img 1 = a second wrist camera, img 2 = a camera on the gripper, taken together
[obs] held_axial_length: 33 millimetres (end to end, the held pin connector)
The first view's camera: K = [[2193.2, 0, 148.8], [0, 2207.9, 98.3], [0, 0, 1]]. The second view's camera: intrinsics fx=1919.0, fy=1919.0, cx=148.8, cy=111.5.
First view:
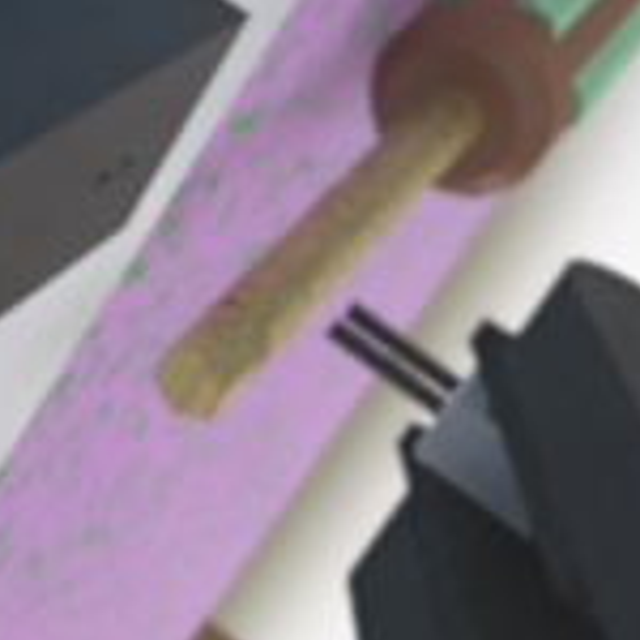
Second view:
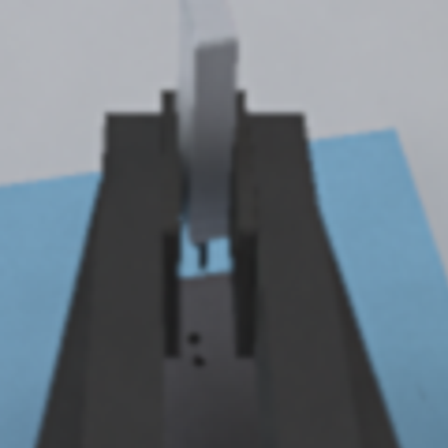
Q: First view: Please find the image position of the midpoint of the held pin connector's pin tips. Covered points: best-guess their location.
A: (339, 317)
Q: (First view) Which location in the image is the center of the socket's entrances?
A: (115, 171)
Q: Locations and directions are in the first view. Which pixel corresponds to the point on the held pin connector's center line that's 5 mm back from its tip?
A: (430, 384)
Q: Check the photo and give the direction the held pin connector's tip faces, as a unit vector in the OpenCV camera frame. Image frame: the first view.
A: [-0.79, -0.57, 0.21]
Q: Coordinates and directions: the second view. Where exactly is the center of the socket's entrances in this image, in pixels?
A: (196, 349)
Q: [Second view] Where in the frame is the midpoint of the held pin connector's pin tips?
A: (199, 255)
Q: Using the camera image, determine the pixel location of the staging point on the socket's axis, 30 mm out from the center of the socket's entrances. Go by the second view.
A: (203, 156)
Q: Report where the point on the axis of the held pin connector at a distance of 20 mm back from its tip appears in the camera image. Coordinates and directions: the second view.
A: (205, 118)
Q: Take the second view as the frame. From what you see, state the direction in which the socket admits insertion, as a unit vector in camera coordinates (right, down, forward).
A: [0.00, 0.64, 0.77]
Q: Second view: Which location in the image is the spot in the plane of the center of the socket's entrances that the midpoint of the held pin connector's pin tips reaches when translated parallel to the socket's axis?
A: (197, 326)
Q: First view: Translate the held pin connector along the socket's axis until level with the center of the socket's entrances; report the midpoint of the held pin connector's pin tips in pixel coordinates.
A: (132, 166)
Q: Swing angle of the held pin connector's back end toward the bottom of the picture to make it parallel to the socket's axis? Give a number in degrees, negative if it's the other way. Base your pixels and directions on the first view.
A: 0
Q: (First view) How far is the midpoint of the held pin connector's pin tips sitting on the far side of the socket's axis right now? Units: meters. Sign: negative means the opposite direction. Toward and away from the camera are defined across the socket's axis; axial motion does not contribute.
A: 0.0026
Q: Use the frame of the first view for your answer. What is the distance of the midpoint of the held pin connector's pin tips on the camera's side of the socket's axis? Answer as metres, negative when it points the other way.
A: -0.0026
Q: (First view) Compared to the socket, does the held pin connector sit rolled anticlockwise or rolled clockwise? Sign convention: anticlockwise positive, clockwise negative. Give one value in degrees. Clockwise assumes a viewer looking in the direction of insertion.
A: 0
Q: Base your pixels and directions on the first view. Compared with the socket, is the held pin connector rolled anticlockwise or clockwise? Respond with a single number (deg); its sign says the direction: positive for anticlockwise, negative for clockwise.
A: 0
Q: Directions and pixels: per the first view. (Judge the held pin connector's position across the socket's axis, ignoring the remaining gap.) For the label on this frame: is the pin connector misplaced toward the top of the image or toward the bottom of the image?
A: Top
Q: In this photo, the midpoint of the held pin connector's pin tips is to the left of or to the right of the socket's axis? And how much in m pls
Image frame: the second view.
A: 0.0000 m
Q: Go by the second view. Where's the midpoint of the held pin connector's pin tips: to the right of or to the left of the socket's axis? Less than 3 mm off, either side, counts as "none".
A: none
